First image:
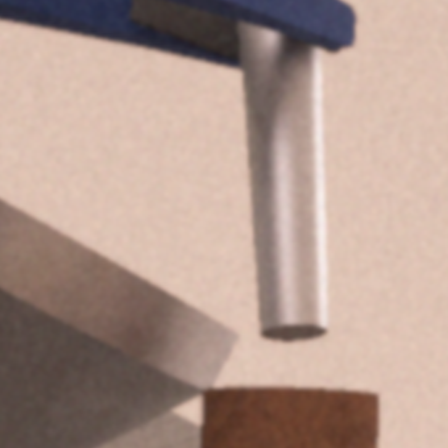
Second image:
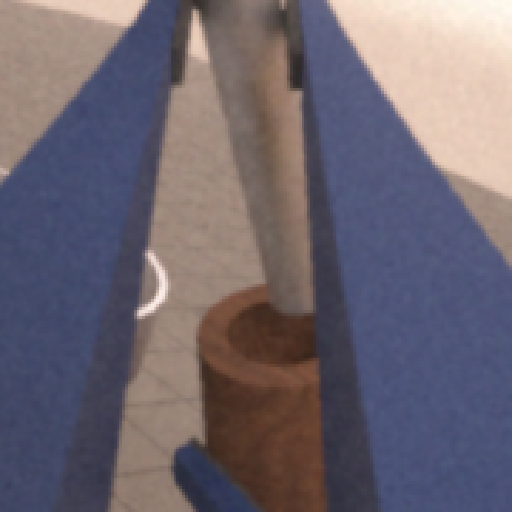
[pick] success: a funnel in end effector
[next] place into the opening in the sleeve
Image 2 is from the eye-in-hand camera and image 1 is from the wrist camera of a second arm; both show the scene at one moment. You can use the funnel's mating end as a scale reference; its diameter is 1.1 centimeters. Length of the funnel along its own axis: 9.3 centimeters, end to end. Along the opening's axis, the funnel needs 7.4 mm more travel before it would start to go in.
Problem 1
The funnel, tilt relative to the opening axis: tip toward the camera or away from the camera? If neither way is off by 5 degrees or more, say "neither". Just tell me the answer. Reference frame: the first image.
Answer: toward
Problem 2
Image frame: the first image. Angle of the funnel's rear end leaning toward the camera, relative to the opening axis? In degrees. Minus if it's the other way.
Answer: -8.1
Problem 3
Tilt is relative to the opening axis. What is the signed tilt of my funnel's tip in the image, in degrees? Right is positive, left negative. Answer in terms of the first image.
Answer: 4.4°
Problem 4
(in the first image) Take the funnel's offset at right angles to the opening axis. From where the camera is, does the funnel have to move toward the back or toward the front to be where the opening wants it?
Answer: back
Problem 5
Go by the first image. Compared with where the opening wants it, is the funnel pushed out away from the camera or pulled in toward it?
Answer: Pulled in
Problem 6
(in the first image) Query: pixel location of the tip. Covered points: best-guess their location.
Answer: (294, 333)
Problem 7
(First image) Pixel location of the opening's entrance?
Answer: (290, 393)
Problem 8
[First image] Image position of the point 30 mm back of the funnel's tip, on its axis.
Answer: (283, 112)
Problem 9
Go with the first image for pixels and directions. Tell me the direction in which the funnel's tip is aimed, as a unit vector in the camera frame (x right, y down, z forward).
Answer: [0.04, 0.99, -0.14]
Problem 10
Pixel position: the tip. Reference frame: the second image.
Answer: (302, 295)
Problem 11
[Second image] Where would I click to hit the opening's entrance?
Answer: (281, 331)
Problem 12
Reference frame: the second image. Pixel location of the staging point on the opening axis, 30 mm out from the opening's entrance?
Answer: (271, 133)
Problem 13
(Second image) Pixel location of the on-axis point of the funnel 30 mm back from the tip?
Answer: (257, 88)
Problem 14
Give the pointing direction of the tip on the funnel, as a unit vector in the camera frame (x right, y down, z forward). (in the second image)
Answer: [0.21, 0.95, 0.23]
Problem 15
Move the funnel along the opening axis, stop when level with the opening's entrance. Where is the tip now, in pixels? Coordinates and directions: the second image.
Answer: (304, 343)
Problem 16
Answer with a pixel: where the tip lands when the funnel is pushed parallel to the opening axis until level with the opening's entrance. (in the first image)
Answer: (292, 390)
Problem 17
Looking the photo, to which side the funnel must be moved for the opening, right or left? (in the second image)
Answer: Left
